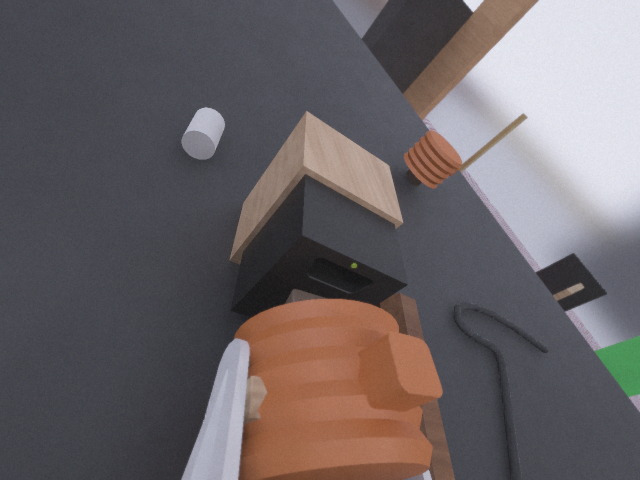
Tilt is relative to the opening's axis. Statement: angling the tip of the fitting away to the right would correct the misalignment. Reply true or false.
true

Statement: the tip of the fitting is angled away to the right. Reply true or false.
false

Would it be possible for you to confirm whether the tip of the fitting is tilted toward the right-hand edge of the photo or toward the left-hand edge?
It is tilted toward the left-hand edge.

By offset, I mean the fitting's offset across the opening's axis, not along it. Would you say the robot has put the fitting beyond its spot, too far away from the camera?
Yes

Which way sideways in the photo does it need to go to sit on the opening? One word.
right
